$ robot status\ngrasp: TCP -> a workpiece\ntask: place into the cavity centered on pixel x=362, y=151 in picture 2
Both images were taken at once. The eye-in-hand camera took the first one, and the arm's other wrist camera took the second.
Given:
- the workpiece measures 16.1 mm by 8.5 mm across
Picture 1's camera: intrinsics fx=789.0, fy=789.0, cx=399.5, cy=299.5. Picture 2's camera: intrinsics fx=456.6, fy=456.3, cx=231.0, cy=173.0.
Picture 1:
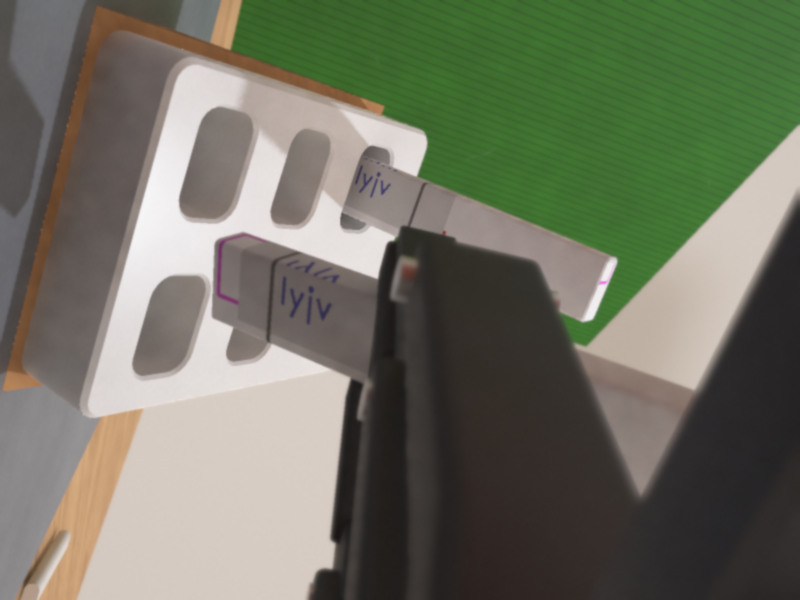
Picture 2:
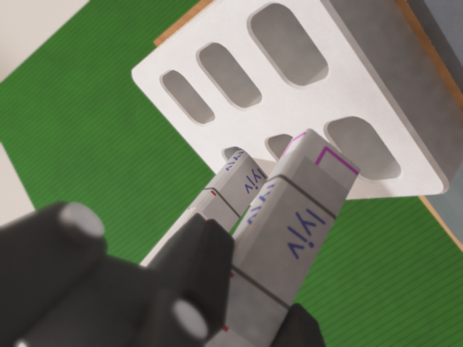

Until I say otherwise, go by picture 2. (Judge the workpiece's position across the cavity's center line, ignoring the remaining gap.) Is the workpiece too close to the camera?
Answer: Yes.
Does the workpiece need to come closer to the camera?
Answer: No.
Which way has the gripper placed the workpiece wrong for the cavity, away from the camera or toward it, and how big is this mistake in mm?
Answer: Toward the camera, 19 mm.
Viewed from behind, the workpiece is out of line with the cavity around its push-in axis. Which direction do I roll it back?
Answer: Clockwise
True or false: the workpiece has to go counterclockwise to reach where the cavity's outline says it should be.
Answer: False.
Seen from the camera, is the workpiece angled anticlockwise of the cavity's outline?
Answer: Yes
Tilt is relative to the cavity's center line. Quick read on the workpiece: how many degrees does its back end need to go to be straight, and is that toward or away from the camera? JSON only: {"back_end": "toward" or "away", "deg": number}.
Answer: {"back_end": "toward", "deg": 3}
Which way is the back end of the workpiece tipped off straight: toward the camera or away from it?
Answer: The back end is tipped away from the camera.
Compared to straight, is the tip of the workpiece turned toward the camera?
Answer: Yes
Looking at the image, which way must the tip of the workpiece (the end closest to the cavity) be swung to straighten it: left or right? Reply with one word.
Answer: right
